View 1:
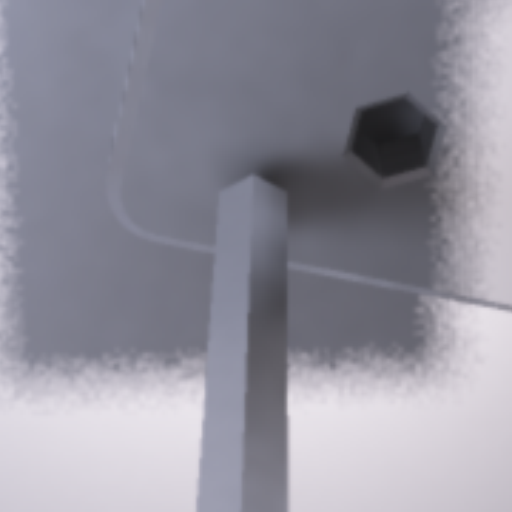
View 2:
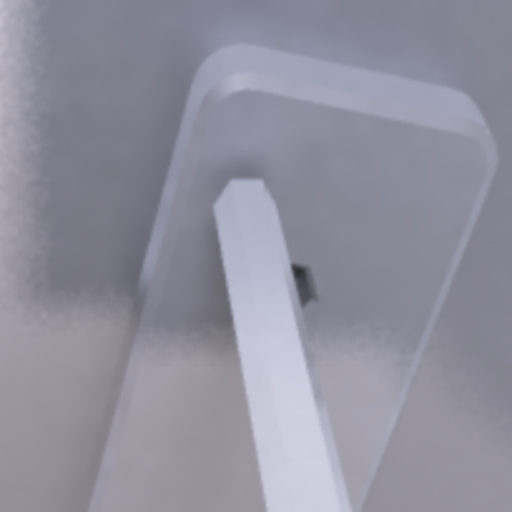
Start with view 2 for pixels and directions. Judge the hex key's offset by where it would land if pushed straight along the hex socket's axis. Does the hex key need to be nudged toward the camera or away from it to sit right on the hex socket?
Away from it
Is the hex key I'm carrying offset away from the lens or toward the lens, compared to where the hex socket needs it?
It's offset toward the lens.
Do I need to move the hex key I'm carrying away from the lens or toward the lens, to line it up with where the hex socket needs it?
I need to move it away from the lens.
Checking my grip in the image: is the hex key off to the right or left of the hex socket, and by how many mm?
Left, 1 mm
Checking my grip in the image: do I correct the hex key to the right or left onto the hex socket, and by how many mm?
Right, 1 mm
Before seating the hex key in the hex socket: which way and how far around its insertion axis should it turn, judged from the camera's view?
clockwise 13°
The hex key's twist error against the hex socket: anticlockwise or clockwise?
The twist error is anticlockwise.
